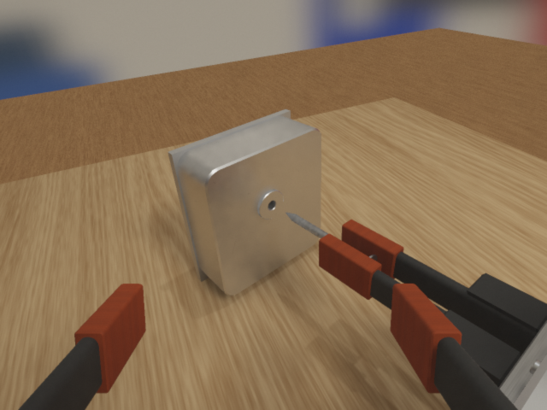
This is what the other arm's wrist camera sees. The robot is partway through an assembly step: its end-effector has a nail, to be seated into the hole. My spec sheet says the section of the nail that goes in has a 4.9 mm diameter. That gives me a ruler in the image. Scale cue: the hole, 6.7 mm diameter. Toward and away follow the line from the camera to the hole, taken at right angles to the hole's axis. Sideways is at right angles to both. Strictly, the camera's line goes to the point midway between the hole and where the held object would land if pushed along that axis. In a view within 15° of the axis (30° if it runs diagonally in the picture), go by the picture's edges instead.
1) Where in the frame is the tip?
(286, 212)

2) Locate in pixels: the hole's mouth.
(272, 205)

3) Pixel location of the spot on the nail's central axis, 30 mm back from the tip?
(321, 234)

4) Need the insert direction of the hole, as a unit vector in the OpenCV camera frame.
[-0.64, -0.39, 0.67]

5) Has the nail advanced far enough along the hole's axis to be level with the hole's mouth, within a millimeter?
no

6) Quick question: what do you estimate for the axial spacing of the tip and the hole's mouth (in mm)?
13.4 mm

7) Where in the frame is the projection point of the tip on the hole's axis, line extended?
(285, 213)

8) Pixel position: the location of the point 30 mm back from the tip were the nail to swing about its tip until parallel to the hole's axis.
(321, 234)

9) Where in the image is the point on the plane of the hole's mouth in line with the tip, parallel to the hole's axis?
(272, 204)
